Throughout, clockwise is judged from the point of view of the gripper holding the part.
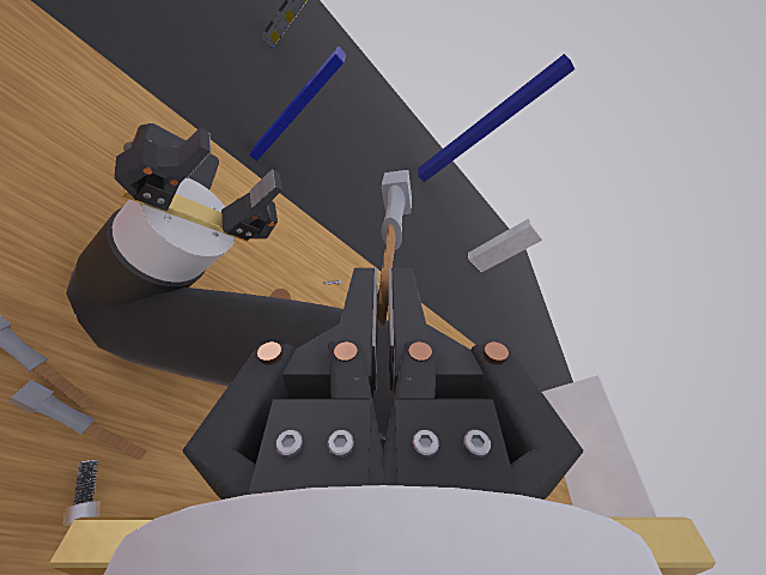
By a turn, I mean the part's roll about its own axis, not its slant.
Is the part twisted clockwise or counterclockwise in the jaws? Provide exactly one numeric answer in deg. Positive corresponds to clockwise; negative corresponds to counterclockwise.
-9

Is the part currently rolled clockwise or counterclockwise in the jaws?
Counterclockwise
